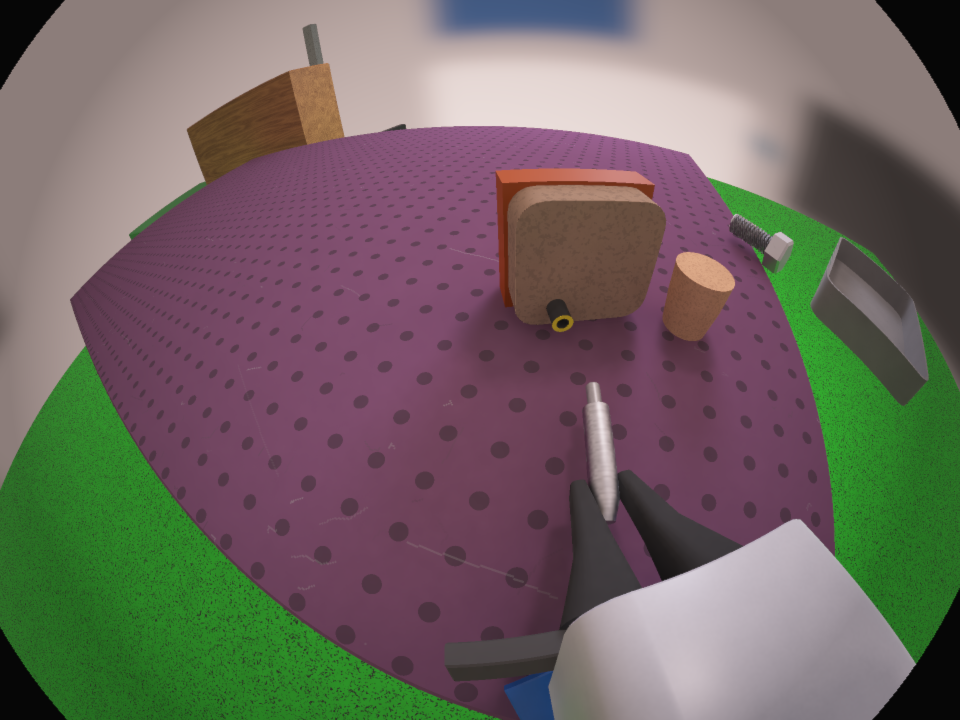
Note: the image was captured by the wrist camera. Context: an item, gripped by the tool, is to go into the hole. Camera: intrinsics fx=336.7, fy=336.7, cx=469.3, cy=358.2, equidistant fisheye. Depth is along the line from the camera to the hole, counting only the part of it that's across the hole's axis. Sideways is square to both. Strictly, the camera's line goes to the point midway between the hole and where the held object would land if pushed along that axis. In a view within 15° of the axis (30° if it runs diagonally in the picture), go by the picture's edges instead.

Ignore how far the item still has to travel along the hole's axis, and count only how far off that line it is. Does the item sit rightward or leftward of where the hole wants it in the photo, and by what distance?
Rightward, 2.3 mm
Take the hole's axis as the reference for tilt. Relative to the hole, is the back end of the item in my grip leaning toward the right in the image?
No
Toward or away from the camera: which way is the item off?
Toward the camera
